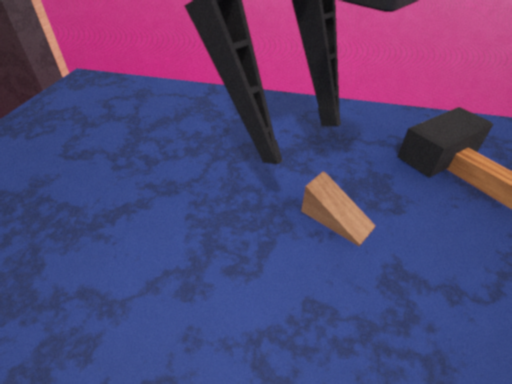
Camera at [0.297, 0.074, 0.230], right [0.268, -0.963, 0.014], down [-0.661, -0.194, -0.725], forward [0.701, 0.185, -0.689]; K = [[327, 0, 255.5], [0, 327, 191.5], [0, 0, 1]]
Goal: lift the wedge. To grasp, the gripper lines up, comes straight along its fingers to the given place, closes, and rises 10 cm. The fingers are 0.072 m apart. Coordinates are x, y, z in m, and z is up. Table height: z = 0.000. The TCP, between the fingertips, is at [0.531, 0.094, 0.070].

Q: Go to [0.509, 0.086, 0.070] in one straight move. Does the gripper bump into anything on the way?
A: No
